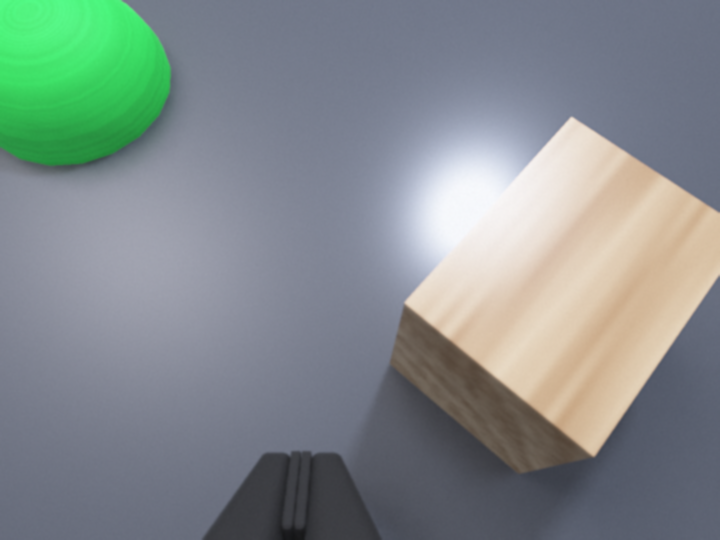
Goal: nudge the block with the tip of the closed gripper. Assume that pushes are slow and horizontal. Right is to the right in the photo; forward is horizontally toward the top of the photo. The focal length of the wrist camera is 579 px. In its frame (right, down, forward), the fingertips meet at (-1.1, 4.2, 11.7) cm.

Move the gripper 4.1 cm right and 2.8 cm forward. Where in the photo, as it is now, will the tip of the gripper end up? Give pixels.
(491, 343)

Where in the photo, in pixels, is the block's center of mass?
(543, 307)

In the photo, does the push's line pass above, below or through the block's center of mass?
Through it

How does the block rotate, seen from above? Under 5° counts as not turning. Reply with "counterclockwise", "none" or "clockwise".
none

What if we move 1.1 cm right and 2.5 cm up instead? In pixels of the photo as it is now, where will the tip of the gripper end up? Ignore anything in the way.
(361, 470)

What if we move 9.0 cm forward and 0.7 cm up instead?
(314, 94)

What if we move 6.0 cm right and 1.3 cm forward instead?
(591, 413)

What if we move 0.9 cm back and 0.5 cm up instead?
(299, 526)
